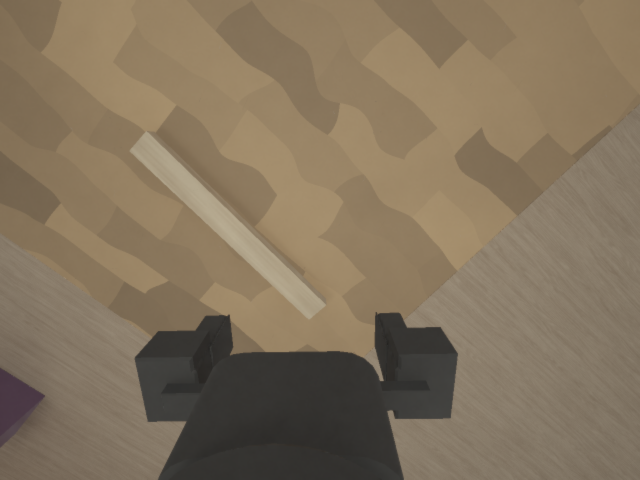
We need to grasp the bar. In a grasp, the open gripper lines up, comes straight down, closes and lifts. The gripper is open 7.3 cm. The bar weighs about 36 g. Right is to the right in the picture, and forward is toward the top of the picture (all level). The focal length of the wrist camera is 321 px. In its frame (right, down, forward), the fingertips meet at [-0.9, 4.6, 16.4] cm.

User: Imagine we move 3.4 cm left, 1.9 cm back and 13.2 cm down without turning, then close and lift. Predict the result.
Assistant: It's held firmly, and lifts cleanly.

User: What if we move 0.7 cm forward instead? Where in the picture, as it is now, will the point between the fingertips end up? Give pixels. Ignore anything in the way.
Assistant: [302, 316]

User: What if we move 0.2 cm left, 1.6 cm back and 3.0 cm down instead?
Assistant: [302, 325]

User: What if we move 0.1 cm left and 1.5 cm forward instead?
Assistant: [300, 302]

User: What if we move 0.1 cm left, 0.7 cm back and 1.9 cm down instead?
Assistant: [302, 323]
